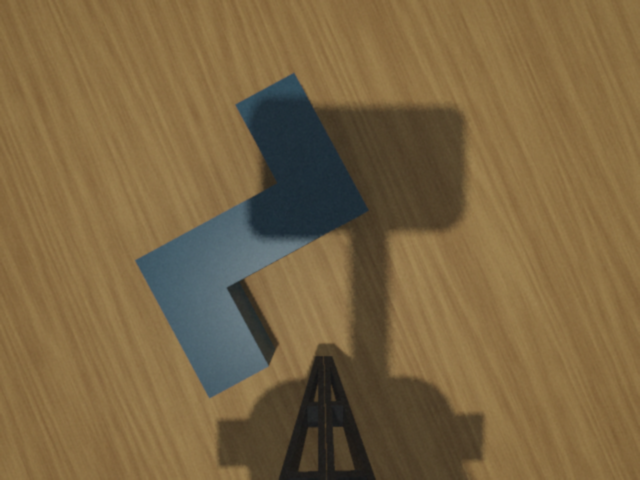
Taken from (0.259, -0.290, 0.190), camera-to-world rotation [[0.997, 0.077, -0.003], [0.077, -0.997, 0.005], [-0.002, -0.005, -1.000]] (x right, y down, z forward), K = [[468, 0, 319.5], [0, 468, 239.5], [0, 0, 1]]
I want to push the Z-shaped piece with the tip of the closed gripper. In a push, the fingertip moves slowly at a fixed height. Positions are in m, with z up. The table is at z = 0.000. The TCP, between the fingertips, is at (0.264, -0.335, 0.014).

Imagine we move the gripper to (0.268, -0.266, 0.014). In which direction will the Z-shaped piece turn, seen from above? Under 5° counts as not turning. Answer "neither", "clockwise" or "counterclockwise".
counterclockwise
